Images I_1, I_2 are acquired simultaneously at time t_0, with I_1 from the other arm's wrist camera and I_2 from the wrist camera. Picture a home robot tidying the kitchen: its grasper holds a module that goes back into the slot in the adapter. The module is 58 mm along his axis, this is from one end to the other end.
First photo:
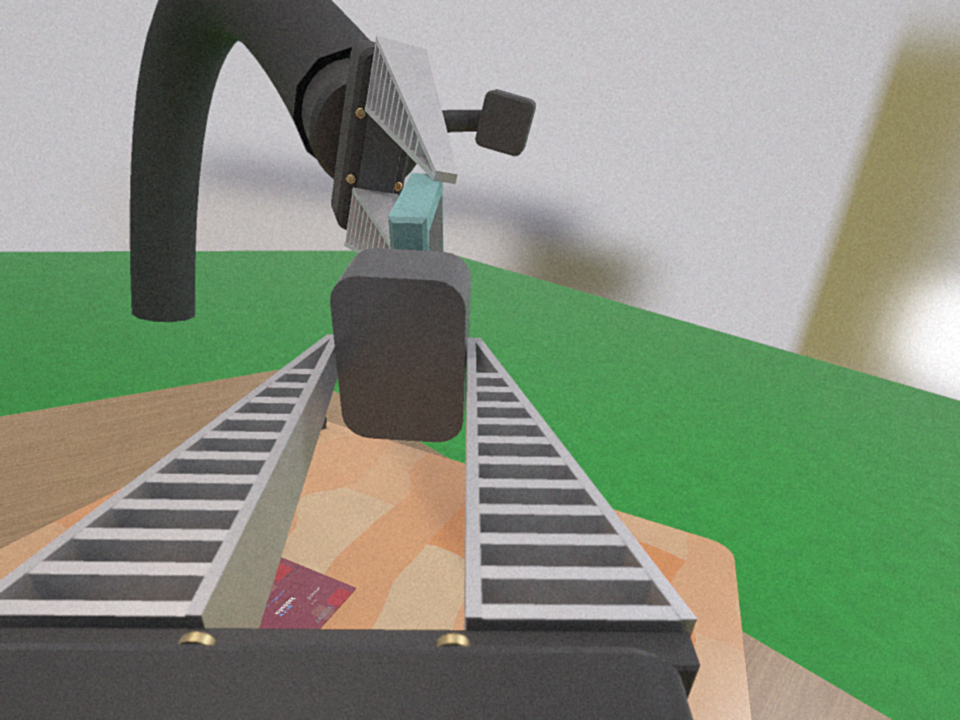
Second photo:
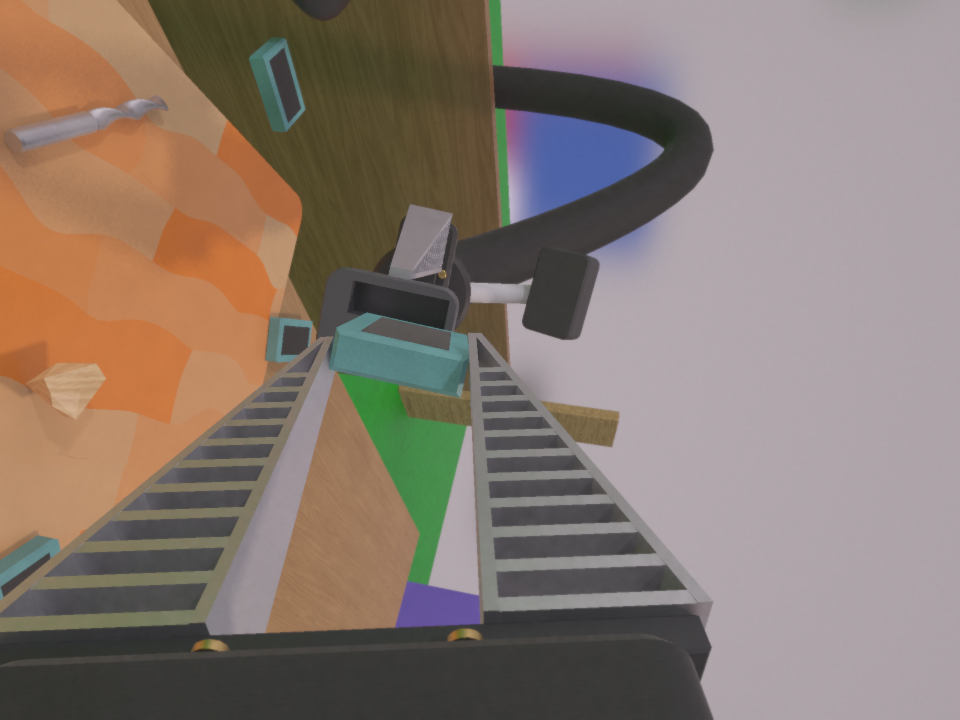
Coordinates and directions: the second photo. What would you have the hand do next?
Shift the module 7.3 mm to the left and 11.6 mm toward the top of the picture. Then guide it straight in.
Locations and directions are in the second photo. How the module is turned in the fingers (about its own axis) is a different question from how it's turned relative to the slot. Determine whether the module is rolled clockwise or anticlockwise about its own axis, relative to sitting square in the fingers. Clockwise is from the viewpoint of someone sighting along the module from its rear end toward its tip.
clockwise
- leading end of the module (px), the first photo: [409, 275]
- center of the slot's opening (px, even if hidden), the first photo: [435, 321]
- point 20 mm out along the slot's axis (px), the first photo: [442, 295]
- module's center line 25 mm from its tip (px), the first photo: [419, 248]
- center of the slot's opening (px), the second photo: [398, 306]
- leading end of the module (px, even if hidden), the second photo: [414, 339]
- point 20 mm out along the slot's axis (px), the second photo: [392, 309]
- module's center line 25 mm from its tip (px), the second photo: [408, 348]
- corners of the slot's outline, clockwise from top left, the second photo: [352, 280], [449, 300], [443, 332], [347, 312]
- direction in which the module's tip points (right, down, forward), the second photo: [-0.04, -0.15, 0.99]
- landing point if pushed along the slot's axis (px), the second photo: [417, 335]
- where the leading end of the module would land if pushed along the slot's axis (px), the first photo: [402, 292]
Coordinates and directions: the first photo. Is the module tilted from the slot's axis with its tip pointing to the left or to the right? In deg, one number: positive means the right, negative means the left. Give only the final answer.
1
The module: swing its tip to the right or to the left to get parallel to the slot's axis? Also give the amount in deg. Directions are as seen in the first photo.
1 deg left
